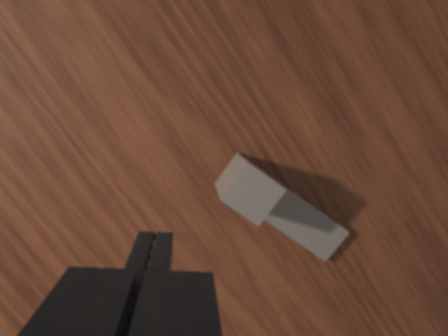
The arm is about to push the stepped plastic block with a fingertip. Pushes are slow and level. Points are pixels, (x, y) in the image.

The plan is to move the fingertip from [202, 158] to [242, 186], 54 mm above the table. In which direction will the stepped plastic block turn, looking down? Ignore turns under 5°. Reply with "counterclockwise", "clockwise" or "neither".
neither

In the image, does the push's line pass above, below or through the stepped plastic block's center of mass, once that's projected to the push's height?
Through it

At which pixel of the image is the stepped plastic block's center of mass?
[261, 196]
